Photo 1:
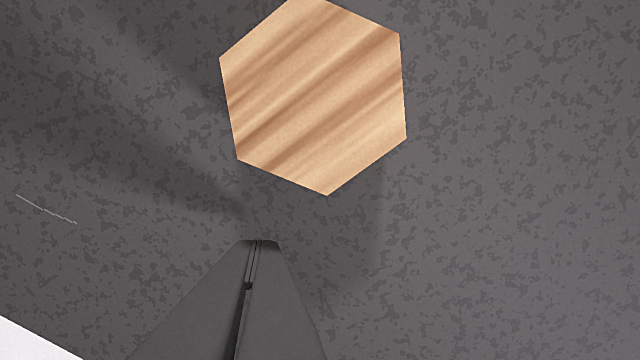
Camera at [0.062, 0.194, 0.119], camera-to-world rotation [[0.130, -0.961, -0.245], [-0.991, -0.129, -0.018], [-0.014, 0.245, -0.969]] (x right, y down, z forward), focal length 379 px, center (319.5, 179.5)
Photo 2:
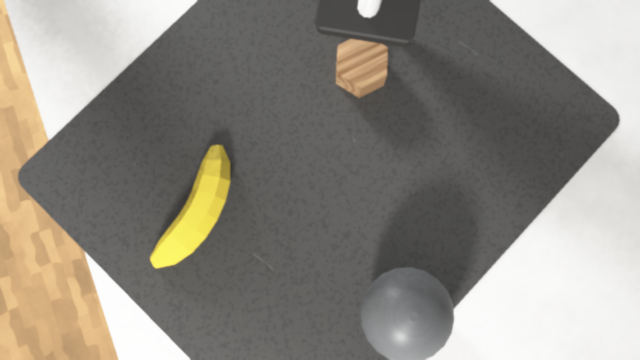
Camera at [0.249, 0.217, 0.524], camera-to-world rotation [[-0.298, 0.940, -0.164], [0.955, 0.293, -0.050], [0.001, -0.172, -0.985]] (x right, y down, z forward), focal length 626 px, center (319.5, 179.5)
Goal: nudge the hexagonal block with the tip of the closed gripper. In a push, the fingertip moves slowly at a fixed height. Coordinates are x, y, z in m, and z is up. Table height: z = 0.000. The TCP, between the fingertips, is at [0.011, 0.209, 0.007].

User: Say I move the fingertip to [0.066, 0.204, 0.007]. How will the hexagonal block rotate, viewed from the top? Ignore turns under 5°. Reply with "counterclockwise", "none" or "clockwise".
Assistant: clockwise
